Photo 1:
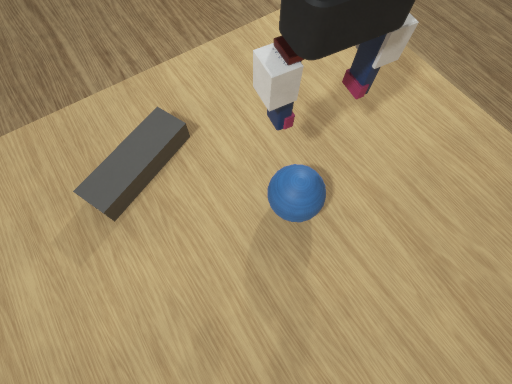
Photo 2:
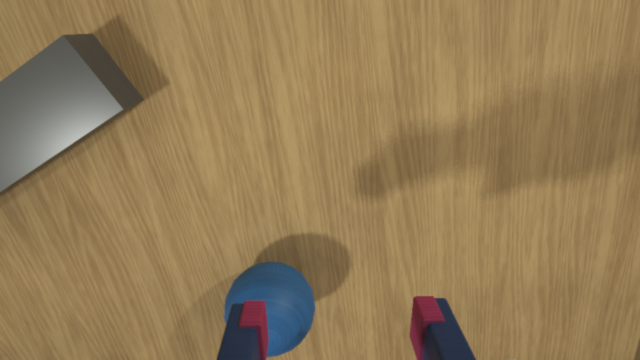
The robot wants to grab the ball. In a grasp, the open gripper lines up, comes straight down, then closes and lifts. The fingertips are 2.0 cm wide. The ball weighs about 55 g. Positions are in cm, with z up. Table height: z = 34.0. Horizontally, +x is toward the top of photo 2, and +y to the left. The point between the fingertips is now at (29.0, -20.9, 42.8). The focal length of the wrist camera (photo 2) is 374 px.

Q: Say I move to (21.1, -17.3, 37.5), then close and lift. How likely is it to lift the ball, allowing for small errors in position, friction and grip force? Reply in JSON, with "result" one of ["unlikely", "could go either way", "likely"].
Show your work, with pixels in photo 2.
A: Open fingertips: (226, 357) and (322, 354)
Their height above the table: 3.5 cm
Way in: clear.
The fingers overlap it by 0.9 cm from their tips.
They only catch its edge, so the first finger pushes it aside.
Answer: {"result": "unlikely"}

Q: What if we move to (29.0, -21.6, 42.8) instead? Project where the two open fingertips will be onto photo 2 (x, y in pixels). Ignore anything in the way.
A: (285, 320) and (428, 316)

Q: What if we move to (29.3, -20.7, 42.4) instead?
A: (263, 308) and (404, 304)

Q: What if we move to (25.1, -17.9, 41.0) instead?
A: (216, 355) and (336, 351)

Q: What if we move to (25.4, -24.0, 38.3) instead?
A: (332, 311) and (438, 308)

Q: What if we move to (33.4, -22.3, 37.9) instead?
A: (300, 181) and (421, 178)
